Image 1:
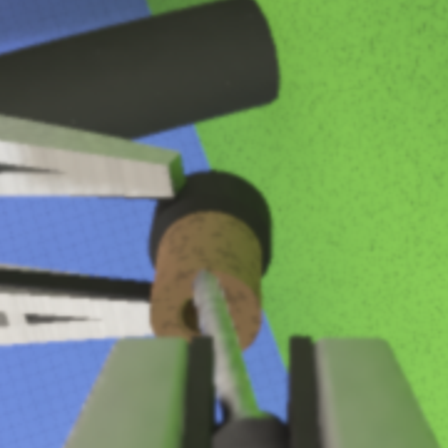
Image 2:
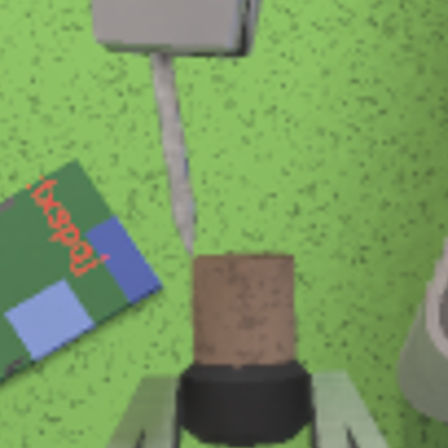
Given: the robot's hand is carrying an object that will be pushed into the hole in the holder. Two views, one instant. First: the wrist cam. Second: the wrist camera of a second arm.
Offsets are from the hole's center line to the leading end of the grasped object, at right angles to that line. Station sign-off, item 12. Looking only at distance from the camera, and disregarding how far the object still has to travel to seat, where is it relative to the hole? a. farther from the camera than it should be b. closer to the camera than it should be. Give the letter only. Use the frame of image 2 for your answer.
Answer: a
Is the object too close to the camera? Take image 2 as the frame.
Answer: No.
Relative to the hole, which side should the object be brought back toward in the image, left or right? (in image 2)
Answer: Right
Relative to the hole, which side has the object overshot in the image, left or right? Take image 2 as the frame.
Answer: Left
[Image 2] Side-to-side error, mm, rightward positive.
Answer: -6.6 mm
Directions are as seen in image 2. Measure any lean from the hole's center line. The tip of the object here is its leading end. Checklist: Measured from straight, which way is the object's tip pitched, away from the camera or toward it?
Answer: The tip is pitched 10° toward the camera.
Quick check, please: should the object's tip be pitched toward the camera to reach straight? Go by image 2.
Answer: No
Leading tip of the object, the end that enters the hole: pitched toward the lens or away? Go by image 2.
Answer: Toward the lens
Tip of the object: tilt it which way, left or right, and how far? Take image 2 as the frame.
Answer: 8° to the left
